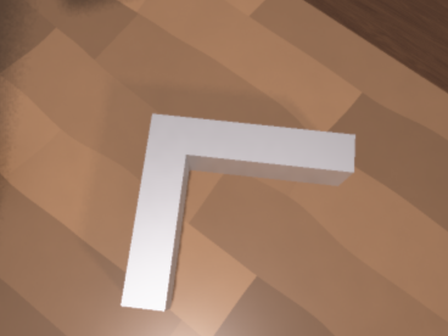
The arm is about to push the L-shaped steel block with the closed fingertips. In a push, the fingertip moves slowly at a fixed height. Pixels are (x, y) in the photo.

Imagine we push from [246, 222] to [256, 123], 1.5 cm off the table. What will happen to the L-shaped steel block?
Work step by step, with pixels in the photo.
In the photo, it goes mostly up.
The center of mass is at [211, 184].
The push's line passes right of the center of mass.
Pushing up, right of the center of mass, turns it counterclockwise.
Answer: It slides, and turns counterclockwise by about 25° (seen from above).
